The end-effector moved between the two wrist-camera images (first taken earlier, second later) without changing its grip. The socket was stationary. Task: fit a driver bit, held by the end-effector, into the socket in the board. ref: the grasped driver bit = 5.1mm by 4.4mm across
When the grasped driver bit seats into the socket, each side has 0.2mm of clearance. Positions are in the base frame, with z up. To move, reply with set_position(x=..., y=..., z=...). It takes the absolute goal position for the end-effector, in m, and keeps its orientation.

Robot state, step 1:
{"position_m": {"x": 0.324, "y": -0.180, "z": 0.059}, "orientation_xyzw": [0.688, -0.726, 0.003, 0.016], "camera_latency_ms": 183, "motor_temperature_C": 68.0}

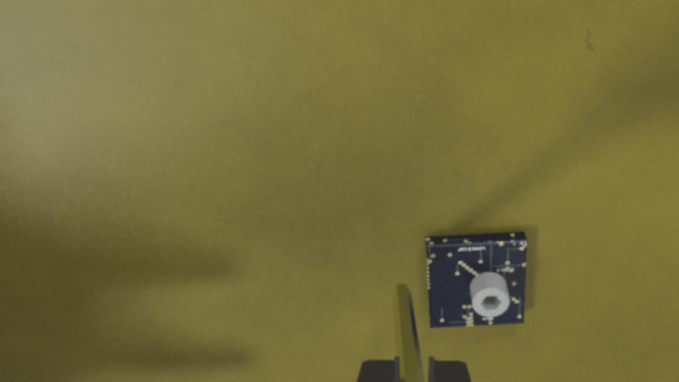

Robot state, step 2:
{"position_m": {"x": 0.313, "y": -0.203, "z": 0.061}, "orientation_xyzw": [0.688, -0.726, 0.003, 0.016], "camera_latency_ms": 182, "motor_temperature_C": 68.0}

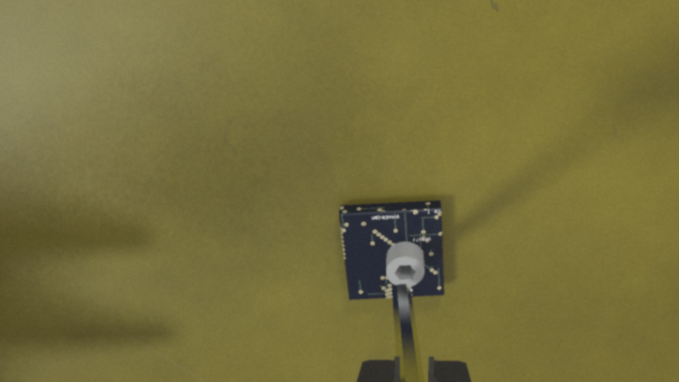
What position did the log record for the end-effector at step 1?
{"x": 0.324, "y": -0.180, "z": 0.059}
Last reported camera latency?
182 ms
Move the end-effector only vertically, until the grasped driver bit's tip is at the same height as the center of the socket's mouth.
set_position(x=0.313, y=-0.203, z=0.057)
